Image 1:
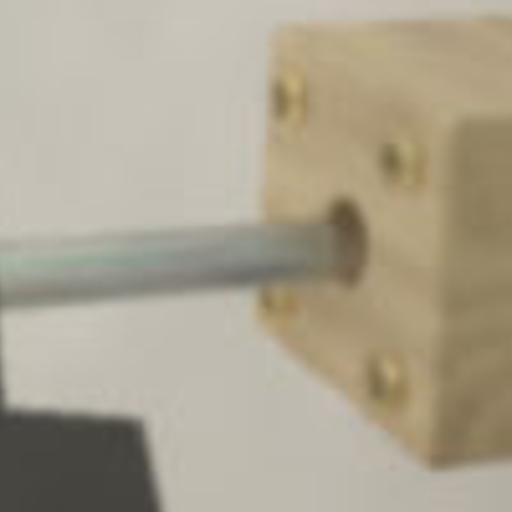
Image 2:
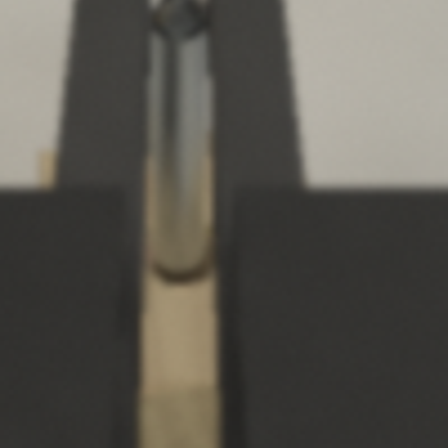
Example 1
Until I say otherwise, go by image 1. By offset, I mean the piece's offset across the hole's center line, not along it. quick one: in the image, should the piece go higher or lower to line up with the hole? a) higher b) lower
a
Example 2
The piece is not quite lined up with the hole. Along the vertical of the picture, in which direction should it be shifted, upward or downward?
Upward
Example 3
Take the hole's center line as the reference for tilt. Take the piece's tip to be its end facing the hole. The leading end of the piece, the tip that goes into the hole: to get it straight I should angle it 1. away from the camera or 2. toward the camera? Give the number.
1
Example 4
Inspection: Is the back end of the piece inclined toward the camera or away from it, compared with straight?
The back end is inclined 2° away from the camera.
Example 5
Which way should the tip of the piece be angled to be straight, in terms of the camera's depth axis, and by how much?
Away from the camera, 2°
